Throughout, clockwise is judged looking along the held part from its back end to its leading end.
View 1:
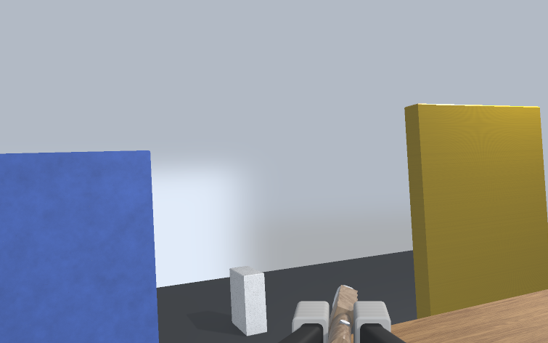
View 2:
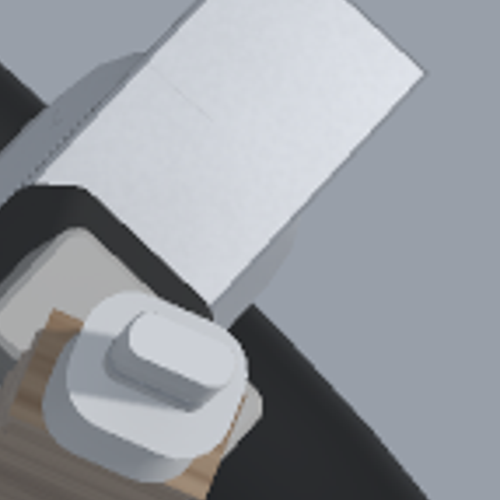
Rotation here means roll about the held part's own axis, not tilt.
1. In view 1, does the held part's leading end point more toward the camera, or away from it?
Away
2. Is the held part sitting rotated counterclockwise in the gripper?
No
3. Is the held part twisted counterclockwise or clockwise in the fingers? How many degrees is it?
Clockwise, 19°
